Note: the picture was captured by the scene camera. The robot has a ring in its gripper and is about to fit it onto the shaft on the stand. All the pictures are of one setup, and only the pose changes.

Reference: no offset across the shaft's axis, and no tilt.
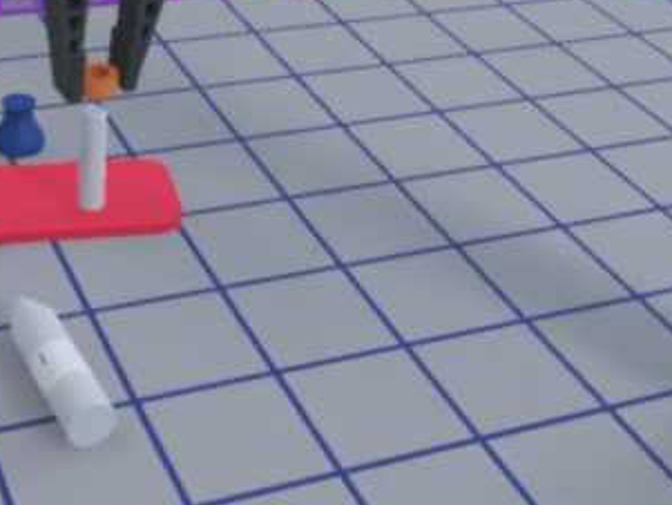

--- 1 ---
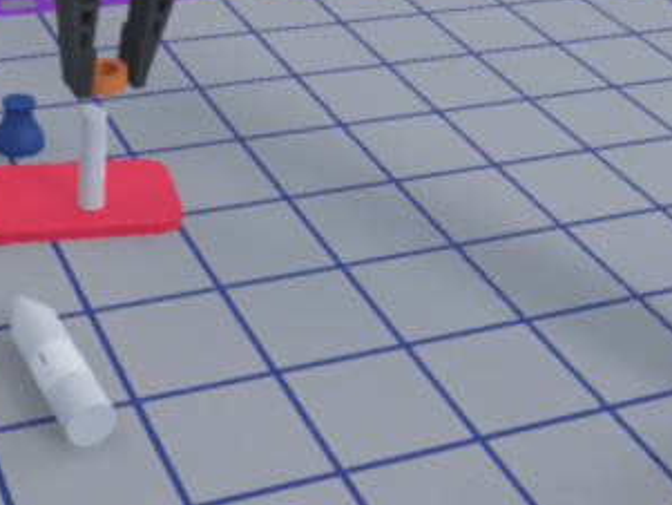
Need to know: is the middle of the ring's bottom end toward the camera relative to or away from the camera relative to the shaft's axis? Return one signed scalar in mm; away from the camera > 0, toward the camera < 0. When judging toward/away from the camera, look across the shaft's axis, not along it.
0.1
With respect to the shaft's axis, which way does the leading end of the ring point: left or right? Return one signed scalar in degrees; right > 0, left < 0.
3.5
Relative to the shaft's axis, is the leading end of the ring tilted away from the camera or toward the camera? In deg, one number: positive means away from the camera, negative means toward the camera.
1.7

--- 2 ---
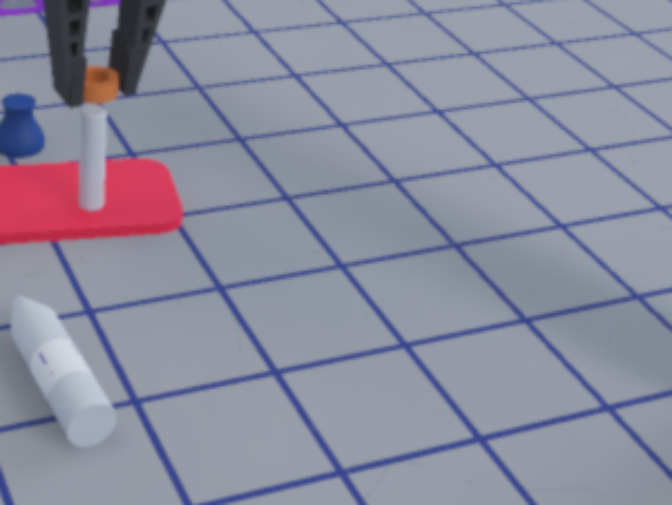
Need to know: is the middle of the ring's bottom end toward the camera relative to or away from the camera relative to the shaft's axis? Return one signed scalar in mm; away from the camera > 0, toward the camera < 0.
-0.1
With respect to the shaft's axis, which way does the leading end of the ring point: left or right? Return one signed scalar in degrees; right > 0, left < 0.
0.0
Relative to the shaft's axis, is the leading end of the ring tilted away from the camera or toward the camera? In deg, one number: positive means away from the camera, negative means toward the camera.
0.0

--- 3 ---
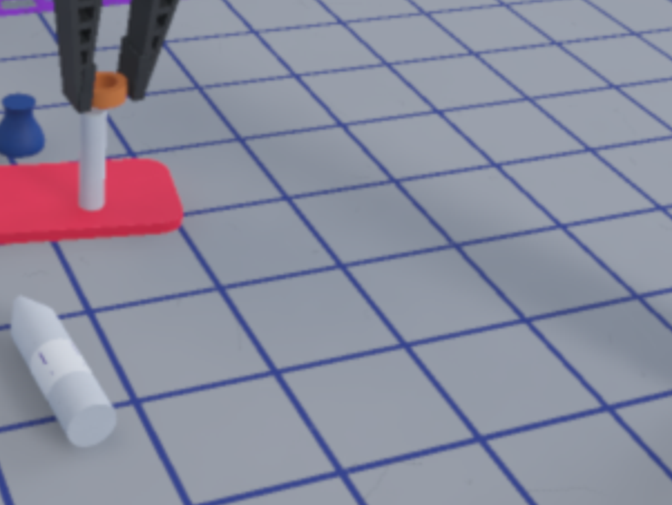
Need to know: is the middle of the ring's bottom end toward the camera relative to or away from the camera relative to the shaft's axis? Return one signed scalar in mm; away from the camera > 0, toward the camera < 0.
2.6
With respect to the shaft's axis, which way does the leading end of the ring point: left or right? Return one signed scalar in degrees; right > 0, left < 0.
2.7
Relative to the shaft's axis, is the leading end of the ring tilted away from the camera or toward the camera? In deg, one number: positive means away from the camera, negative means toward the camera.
1.2

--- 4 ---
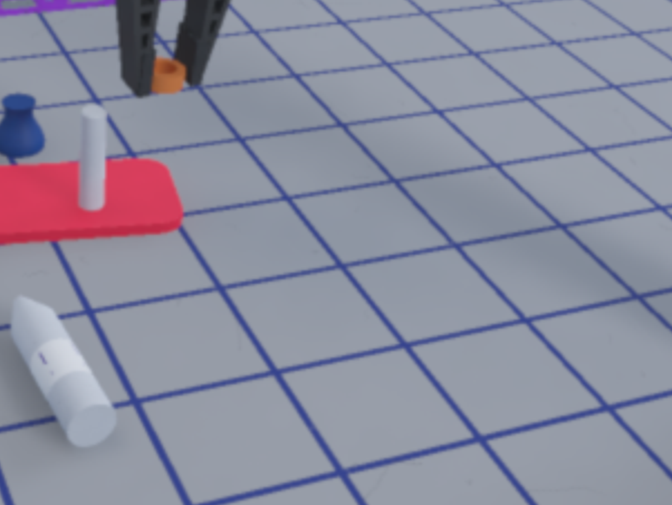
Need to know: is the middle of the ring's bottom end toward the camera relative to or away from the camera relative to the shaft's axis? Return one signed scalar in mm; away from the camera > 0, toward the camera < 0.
14.2
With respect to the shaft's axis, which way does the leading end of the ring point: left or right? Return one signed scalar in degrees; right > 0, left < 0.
-4.3
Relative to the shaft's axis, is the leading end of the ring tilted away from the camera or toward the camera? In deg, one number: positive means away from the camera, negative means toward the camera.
0.2

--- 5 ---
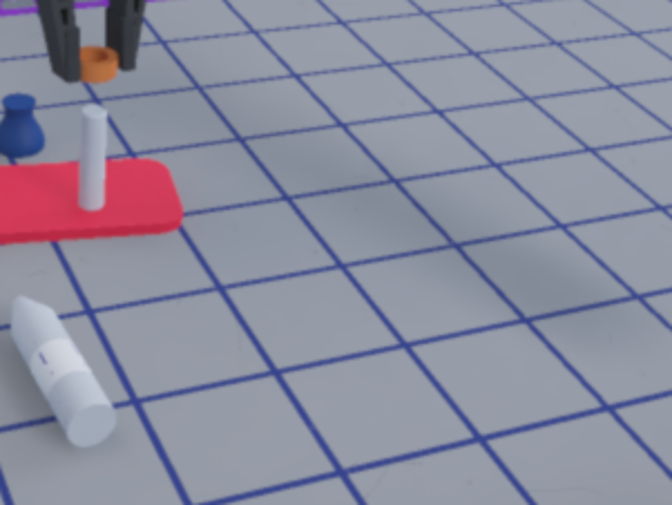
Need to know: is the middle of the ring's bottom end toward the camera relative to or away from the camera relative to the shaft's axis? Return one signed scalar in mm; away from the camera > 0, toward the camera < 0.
0.2
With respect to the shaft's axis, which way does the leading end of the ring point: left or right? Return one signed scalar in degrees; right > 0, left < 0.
0.0
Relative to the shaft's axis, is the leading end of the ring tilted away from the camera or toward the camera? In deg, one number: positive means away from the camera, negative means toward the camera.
0.0

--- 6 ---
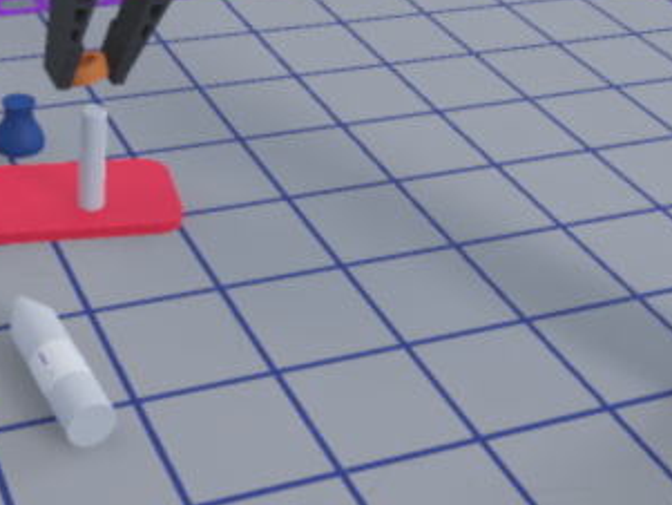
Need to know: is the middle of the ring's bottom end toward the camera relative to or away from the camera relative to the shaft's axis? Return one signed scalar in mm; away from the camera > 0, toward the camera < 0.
5.2
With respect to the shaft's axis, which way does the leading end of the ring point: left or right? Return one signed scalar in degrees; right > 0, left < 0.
14.8
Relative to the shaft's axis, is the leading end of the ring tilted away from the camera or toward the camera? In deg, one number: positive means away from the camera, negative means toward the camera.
-5.8

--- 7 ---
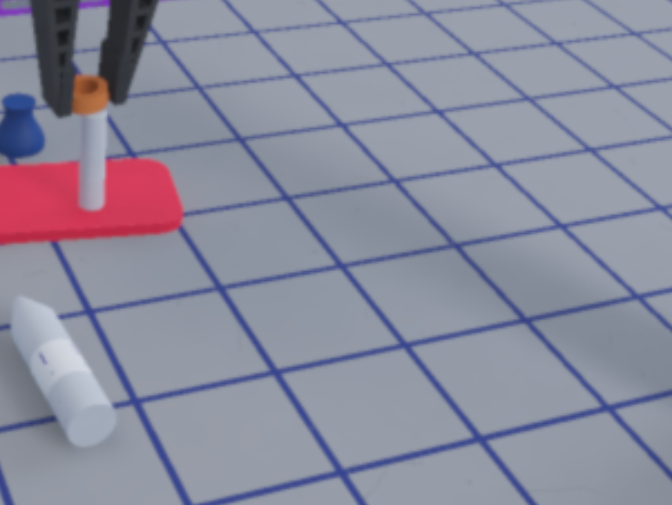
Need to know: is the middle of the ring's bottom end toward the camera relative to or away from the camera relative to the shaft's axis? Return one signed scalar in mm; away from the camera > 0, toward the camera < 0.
-5.5
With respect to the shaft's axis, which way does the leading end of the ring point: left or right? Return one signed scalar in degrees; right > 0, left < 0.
3.1
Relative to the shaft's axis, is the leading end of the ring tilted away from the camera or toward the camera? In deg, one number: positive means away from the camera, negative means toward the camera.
4.5
